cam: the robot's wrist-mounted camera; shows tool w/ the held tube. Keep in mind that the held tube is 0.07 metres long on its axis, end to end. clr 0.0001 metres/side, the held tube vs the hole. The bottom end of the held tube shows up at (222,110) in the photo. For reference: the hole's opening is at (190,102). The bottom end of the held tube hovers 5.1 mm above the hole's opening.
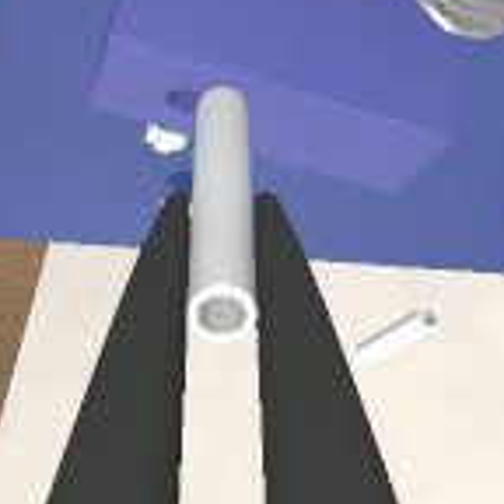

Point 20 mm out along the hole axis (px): (172,181)
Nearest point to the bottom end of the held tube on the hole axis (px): (185,122)
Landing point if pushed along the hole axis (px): (226,89)

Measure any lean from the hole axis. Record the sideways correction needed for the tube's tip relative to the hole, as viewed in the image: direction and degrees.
Right, 4°

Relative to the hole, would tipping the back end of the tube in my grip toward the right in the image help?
No

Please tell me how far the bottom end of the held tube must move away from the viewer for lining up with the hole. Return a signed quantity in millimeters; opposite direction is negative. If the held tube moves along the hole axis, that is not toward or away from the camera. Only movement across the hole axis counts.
8.5

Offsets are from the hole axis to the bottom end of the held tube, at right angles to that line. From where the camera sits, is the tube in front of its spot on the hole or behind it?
in front

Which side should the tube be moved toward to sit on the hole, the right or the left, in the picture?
left
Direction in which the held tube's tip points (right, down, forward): [0.00, -0.46, 0.89]
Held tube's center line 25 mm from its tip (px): (222,168)

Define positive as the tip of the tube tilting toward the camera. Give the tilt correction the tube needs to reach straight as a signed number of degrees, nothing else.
35

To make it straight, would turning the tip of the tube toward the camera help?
Yes
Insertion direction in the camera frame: [0.17, -0.86, 0.48]
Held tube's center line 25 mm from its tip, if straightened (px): (200,216)
